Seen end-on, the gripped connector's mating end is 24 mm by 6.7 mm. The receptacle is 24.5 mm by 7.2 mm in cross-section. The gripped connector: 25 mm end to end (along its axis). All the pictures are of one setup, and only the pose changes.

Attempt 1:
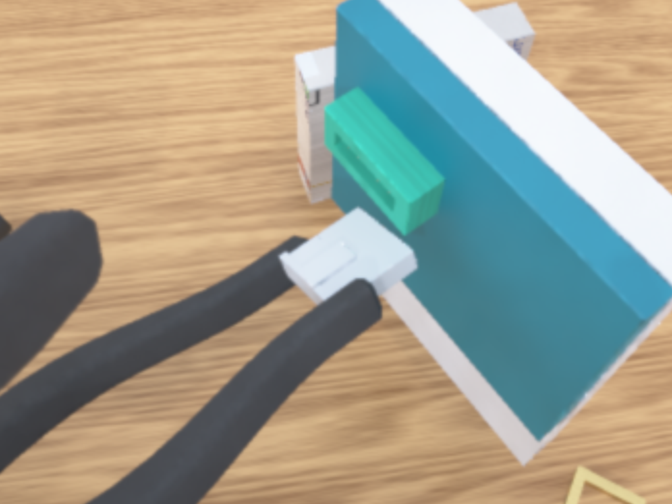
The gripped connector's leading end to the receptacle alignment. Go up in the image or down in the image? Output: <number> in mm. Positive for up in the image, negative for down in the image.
17

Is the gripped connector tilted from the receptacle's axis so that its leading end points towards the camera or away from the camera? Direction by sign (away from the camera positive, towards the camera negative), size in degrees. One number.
0

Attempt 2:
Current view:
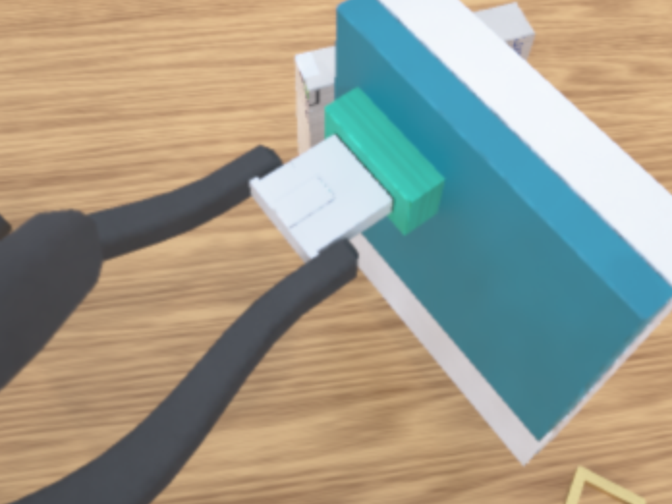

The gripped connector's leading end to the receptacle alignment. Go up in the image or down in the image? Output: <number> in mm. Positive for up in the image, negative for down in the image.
0

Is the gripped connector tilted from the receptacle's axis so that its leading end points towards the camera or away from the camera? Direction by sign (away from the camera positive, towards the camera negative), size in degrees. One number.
0

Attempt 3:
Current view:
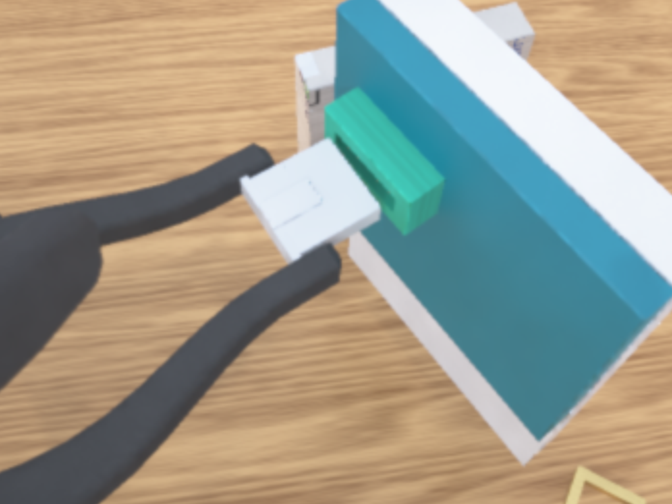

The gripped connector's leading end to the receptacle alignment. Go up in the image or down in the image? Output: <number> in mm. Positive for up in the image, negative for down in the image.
0

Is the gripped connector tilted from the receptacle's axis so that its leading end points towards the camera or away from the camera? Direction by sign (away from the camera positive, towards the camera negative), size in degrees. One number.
-2
